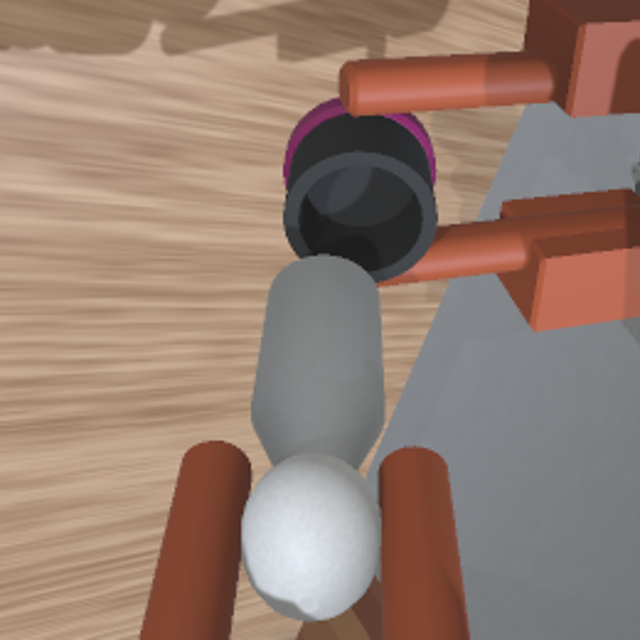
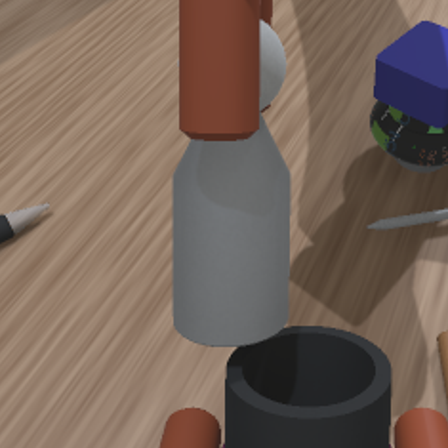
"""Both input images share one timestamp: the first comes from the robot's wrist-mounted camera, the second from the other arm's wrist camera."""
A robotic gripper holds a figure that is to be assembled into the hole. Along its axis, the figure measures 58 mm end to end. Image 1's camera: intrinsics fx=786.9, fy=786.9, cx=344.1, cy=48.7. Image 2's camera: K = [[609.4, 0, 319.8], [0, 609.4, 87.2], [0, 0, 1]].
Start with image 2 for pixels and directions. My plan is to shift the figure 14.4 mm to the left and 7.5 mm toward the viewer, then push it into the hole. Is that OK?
No. That move goes the wrong way. Shift the figure 14.4 mm to the right and 7.5 mm toward the viewer. Then slide it straight in.
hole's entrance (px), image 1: [360, 220]
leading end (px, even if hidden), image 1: [324, 300]
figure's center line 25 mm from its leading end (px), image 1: [318, 400]
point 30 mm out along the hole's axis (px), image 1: [362, 327]
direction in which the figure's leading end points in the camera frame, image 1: [0.01, -0.36, 0.93]
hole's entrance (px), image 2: [309, 365]
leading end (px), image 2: [231, 319]
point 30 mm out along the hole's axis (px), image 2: [312, 203]
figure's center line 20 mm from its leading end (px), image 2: [232, 216]
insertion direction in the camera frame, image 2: [-0.02, 0.99, 0.10]
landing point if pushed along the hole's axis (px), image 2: [231, 345]
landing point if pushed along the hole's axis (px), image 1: [324, 282]
